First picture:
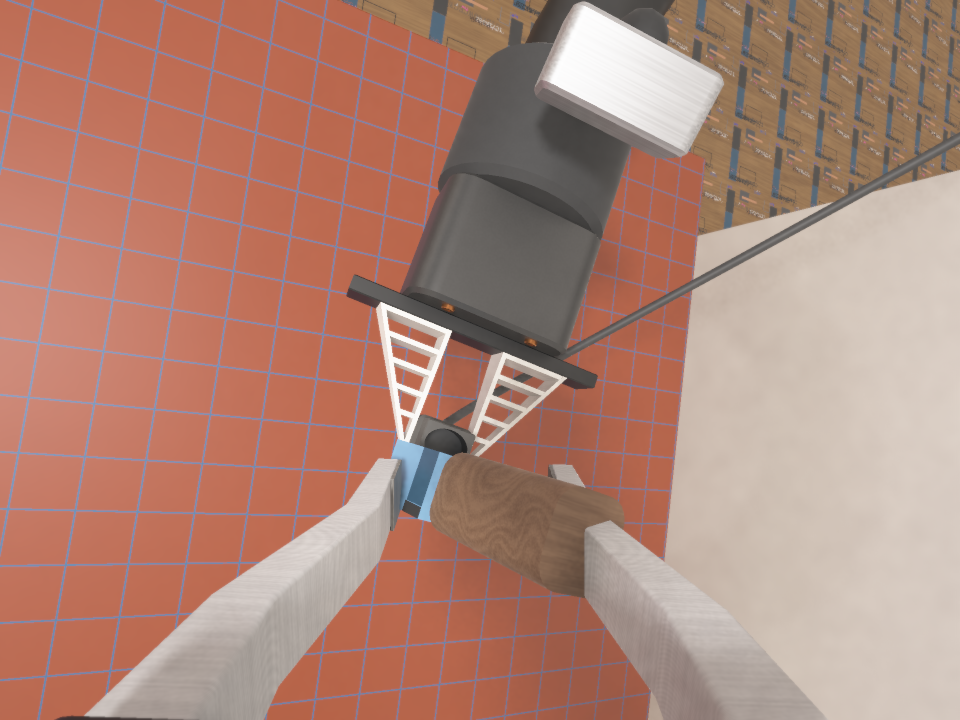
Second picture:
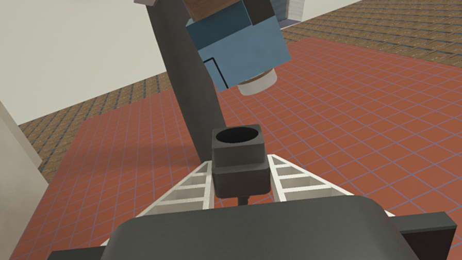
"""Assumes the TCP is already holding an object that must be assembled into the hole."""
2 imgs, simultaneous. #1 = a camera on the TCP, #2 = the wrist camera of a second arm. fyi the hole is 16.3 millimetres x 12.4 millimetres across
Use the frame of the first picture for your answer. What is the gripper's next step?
Swing the object's back end 18.0 degrees to the left and 6.2 degrees toward the top of the picture, pivoting on its leading end. Move the object 14.2 mm to the right and 8.1 mm toward the top of the picture. Then guide it straight in.
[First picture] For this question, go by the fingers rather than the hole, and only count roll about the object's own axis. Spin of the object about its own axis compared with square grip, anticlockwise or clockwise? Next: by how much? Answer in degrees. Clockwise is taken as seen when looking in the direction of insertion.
clockwise, 19.5 degrees
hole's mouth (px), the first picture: [446, 446]
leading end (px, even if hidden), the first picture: [413, 474]
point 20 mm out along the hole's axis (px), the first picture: [460, 449]
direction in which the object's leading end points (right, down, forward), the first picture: [-0.57, -0.03, 0.82]
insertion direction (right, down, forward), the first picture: [-0.29, 0.10, 0.95]
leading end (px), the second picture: [259, 86]
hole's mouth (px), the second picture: [237, 134]
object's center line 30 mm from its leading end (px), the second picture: [226, 12]
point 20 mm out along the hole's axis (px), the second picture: [231, 84]
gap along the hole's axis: 13.6 mm
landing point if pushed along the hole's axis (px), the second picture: [261, 117]
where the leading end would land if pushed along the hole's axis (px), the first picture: [406, 470]
